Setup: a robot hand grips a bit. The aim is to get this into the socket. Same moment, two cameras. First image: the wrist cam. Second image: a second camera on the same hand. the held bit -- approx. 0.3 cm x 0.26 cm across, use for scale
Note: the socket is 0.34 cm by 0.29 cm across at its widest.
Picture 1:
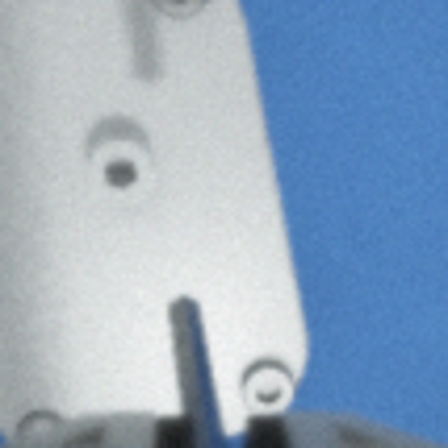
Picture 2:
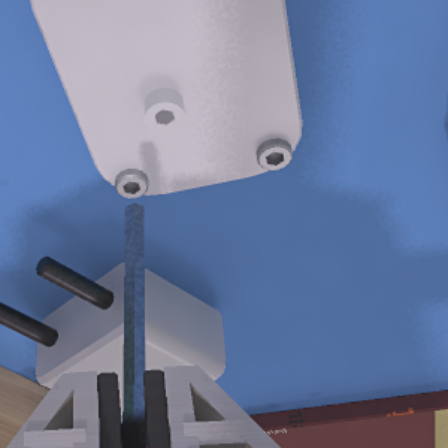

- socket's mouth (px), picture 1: [121, 173]
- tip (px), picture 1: [183, 309]
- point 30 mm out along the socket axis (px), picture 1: [120, 274]
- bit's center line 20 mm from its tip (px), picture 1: [200, 414]
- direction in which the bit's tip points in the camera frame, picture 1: [-0.06, -0.45, 0.89]
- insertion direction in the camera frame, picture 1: [-0.05, -0.46, 0.89]
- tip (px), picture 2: [134, 209]
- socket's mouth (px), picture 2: [164, 118]
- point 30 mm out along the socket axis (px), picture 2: [172, 255]
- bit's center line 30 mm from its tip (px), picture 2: [134, 391]
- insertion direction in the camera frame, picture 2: [0.04, -0.77, 0.64]
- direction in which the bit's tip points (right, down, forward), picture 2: [0.06, -0.77, 0.64]
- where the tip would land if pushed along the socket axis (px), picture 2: [132, 96]
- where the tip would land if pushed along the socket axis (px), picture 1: [172, 220]

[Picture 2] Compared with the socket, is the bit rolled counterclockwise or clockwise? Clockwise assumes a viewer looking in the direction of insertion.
clockwise

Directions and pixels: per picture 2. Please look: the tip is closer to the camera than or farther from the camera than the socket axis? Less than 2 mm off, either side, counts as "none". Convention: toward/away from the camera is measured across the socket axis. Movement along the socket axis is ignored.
closer

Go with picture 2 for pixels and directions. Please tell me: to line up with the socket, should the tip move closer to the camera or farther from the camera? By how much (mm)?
farther, 4.9 mm

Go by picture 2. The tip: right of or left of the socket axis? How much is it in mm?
left, 5.1 mm

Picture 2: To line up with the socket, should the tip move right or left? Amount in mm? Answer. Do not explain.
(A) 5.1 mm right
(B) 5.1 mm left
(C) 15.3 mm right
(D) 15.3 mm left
A

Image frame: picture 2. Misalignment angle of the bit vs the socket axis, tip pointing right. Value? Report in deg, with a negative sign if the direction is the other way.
+0.8

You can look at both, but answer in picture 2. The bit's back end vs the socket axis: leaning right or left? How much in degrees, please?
left, 0.8°

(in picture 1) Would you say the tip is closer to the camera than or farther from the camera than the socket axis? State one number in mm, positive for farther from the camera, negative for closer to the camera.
+5.1

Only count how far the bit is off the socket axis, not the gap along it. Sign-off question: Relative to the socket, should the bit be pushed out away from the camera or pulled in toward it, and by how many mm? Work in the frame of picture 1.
In toward the camera, 5.1 mm
